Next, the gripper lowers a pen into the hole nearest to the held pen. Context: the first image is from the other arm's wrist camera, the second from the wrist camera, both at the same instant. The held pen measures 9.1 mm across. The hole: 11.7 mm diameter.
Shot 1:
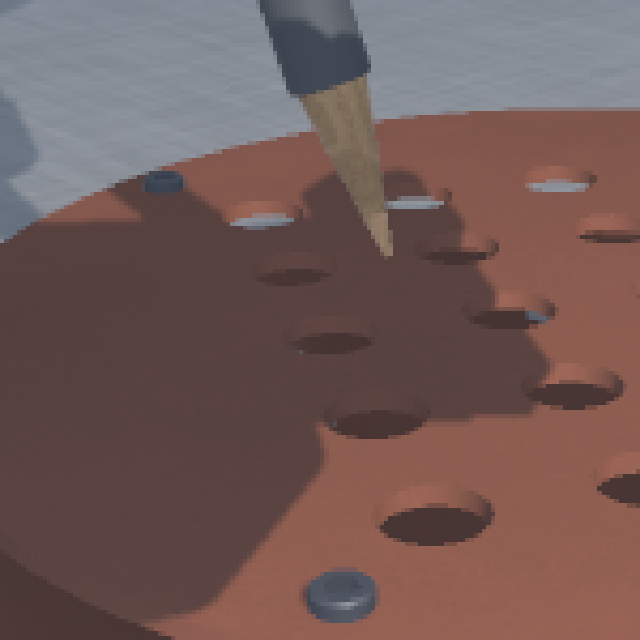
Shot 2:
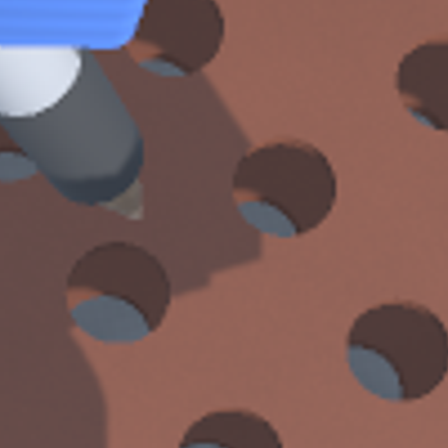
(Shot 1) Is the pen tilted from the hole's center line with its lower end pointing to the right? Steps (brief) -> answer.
Lower end at (388, 255)
20 mm back along its center line: (330, 81)
If it were straight, that would be at (382, 75)
The difference has a component of 52.4 px to the left
At about 9.6 px/mm, that's 52.4 / 9.6 = 5.5 mm
Its tail end leans asin(5.5 / 20) = 16° that way, so its lower end points to the right
=> Yes
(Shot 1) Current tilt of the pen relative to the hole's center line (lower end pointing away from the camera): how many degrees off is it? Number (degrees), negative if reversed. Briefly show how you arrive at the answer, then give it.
If it were straight, the pen would be seen about 69° from end-on
It's seen about 73° from end-on
Its tail end leans 73 - 69 = 4° further from the camera, so its lower end points nearer to the camera
=> -4
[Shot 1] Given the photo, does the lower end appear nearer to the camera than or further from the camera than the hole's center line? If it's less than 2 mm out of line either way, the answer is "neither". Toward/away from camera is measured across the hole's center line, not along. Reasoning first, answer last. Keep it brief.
Shot 1: lower end at (388, 255), hole at (376, 414)
Shot 2: lower end at (137, 215), hole at (118, 292)
Let g be the gap along the axis, d the offset away from shot 1's camera, and s the offset to the right in shot 1
s ≈ 1.9 mm
In shot 1 it looks 16.7 mm out along the axis: 0.9 g + 0.44 d = 16.7
In shot 2 it looks 8.1 mm out along the axis: 0.27 g + 0.78 d + 0.56 s = 8.1
Solving: g = 17.0 mm, d = 3.1 mm
=> Further
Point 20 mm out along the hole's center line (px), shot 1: (370, 240)
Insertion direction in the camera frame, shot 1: [0.02, 0.96, 0.27]
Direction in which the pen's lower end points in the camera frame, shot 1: [0.30, 0.93, 0.21]
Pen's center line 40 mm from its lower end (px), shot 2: (39, 79)
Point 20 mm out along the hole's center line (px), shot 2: (133, 239)
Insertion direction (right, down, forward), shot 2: [0.01, 0.13, 0.99]
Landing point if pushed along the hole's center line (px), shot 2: (124, 262)
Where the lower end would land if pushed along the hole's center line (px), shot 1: (393, 401)
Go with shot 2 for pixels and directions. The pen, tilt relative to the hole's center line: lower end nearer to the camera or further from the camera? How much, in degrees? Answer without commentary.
Further, 6°
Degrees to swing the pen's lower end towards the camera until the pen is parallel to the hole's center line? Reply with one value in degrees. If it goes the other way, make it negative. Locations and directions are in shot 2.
6
